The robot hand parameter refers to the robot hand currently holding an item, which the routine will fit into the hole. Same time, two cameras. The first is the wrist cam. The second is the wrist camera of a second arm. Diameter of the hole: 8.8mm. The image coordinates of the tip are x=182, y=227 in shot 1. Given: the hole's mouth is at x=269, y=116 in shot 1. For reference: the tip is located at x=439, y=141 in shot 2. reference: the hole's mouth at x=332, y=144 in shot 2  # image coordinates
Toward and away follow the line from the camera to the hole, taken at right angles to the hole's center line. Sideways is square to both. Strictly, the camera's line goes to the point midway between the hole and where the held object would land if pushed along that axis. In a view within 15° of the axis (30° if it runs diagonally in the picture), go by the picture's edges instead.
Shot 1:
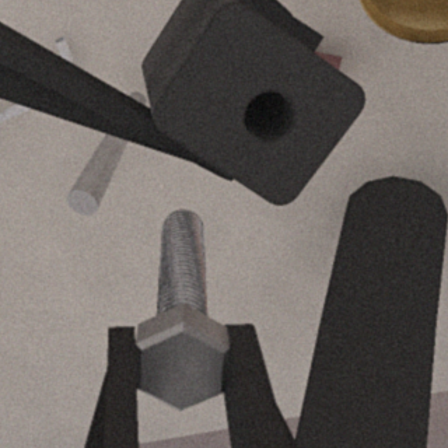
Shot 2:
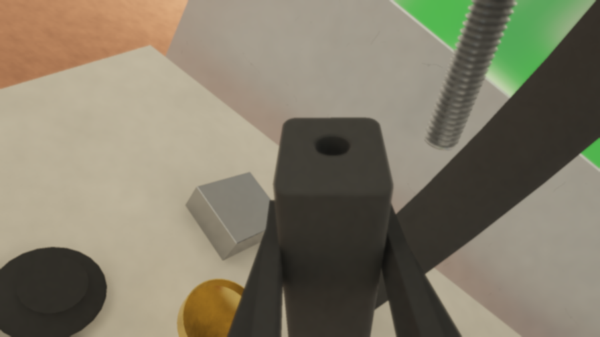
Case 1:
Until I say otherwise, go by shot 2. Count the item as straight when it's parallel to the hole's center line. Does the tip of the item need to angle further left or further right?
Further right

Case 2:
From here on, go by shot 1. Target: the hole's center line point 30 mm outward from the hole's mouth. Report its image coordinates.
x=304, y=152

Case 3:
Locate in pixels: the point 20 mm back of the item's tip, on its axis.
x=182, y=274

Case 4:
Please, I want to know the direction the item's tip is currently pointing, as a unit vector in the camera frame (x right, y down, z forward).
[0.09, -0.47, 0.88]

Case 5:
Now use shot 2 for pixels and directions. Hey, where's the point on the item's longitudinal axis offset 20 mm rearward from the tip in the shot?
x=470, y=61

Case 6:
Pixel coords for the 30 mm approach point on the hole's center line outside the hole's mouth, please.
x=335, y=19

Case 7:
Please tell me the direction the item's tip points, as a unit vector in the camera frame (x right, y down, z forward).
[-0.09, 0.78, 0.62]

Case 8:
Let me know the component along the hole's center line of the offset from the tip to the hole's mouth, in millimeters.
2

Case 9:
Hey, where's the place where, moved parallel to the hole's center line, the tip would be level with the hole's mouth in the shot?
x=438, y=148

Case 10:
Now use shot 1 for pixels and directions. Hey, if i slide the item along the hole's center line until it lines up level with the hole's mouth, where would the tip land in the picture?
x=182, y=224
